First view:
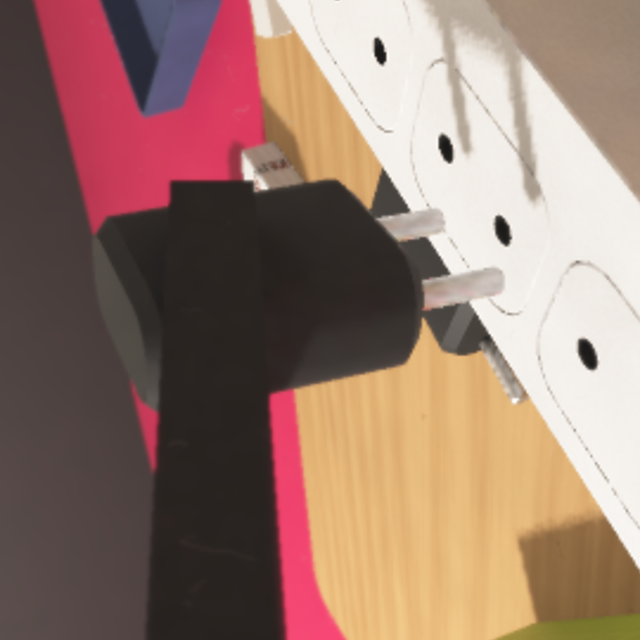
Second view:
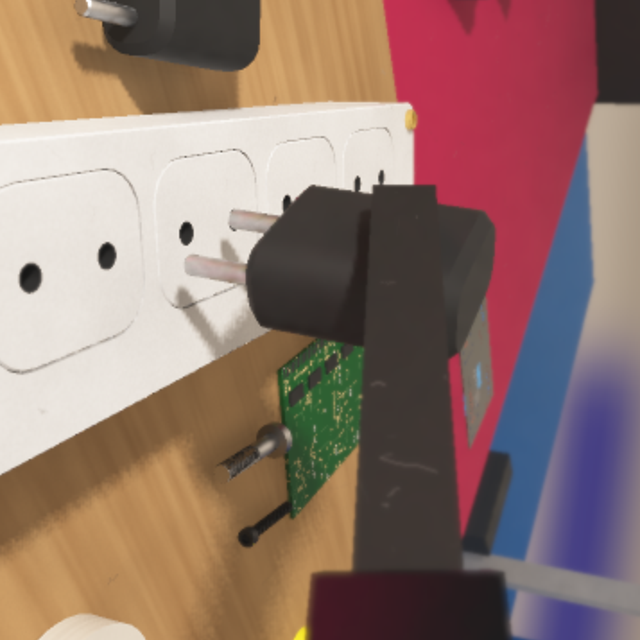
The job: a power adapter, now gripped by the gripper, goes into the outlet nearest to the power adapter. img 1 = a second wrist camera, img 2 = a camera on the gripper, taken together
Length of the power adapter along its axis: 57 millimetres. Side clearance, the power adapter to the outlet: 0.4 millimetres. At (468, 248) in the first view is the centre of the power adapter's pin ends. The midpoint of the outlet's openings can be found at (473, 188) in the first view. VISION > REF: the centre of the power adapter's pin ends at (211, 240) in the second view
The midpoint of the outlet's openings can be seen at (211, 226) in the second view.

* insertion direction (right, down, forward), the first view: [0.93, -0.30, 0.21]
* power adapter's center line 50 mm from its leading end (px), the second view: (442, 280)
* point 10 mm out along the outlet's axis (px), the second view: (250, 229)

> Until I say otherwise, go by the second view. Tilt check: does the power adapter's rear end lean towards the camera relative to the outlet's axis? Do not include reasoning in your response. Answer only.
no

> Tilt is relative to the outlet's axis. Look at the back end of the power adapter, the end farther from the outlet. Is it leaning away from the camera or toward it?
Away
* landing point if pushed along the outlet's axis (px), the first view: (508, 235)
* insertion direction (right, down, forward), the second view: [-0.93, -0.10, 0.35]

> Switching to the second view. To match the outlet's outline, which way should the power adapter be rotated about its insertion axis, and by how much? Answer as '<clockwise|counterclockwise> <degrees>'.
clockwise 20
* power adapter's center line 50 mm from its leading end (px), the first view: (163, 307)

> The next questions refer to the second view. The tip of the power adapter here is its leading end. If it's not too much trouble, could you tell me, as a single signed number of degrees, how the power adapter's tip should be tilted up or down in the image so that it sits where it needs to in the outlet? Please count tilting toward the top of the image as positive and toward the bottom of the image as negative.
-5°

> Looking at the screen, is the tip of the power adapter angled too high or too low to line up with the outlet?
Too high
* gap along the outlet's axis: 7.2 mm
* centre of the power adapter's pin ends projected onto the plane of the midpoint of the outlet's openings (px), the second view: (181, 237)

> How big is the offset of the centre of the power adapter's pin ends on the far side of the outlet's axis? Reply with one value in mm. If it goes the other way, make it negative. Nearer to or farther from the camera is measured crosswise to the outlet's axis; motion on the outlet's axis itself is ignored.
-10.8

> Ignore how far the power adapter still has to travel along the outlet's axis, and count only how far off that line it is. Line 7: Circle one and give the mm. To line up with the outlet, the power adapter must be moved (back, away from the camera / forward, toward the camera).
Back, away from the camera, 10.8 mm

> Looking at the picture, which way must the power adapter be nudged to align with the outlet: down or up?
Up

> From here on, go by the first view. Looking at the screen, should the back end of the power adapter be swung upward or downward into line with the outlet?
downward

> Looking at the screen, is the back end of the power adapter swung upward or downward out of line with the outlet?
upward
